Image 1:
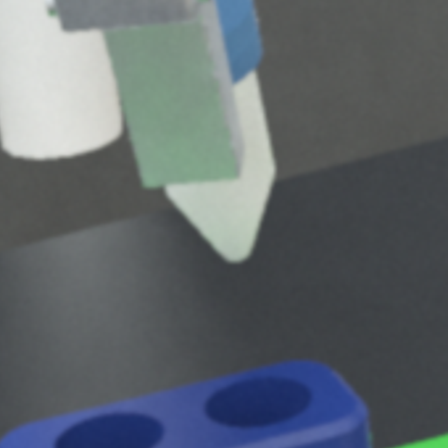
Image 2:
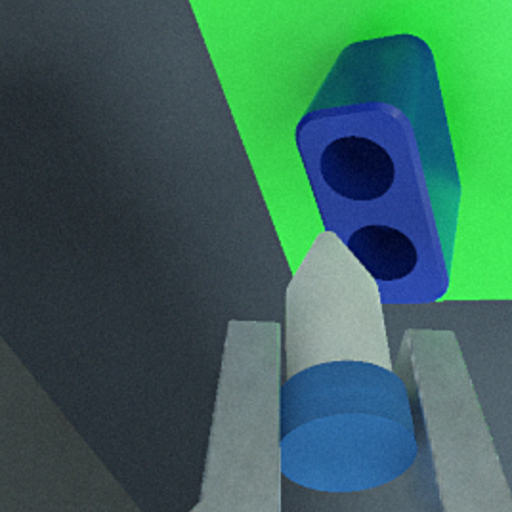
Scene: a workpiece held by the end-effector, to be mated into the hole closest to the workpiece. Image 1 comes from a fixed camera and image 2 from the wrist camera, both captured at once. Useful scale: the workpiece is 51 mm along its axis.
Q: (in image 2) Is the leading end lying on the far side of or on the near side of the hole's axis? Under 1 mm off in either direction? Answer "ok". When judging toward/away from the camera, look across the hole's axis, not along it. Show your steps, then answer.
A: Image 2: leading end at [326, 238], hole at [356, 169]
Image 1: leading end at [236, 252], hole at [257, 401]
Let g be the gap along the axis, d the offset away from image 2's camera, and s the offset to the right in image 2
s ≈ -0.6 mm
In image 2 it looks 17.0 mm out along the axis: 0.57 g + 0.82 d = 17.0
In image 1 it looks 26.6 mm out along the axis: 0.9 g + 0.14 d - 0.41 s = 26.6
Solving: g = 29.2 mm, d = 0.4 mm
=> ok
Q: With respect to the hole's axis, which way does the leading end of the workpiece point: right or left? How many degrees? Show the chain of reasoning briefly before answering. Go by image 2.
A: Leading end at [326, 238]
50 mm back along its center line: [346, 450]
If it were straight, that would be at [251, 430]
The difference has a component of 96.1 px right
At about 6.25 px/mm, that's 96.1 / 6.25 = 15.4 mm
Its rear end leans asin(15.4 / 50) = 18° that way, so its leading end points left
=> 18 degrees left
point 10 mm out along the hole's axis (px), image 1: [251, 352]
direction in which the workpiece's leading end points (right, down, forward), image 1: [0.16, 0.81, 0.56]
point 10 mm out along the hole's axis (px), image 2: [348, 190]
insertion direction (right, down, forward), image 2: [0.27, -0.51, 0.82]
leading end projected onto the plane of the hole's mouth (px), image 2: [354, 170]
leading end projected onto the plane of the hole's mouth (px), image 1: [256, 400]
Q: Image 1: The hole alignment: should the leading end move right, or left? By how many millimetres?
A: 0.3 mm right
